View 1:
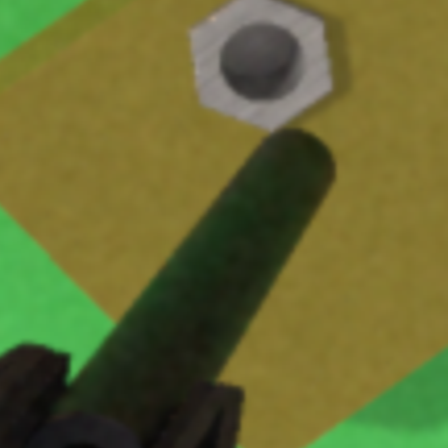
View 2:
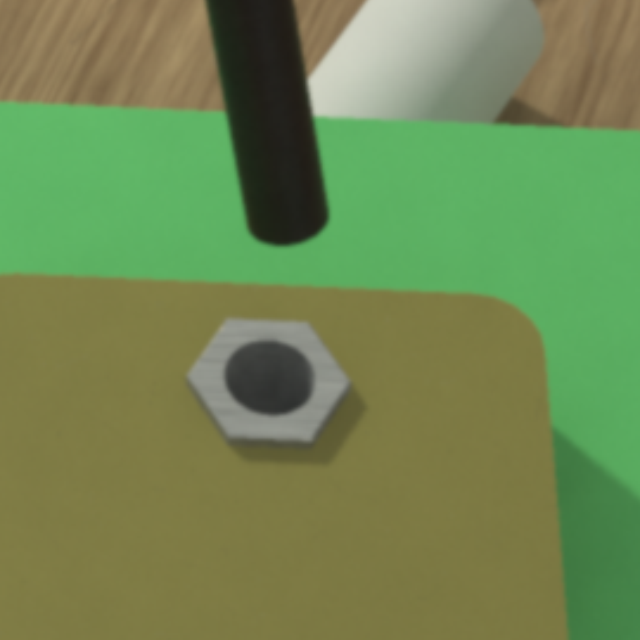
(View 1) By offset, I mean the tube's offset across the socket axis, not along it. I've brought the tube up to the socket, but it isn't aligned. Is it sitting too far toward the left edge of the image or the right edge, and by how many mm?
The left edge, 1 mm
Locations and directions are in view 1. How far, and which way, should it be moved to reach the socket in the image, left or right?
1 mm right
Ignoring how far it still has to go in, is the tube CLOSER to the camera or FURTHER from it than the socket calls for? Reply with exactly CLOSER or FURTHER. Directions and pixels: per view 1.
FURTHER
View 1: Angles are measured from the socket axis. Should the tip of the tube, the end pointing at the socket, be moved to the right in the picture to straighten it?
No
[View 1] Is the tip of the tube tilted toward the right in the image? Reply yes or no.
yes
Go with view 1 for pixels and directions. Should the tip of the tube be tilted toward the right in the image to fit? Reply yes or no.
no
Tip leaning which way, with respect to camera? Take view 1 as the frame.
Away from the camera.
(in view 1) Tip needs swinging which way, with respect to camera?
Toward the camera.
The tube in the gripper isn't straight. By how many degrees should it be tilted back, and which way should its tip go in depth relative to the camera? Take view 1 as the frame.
9°, tip toward the camera
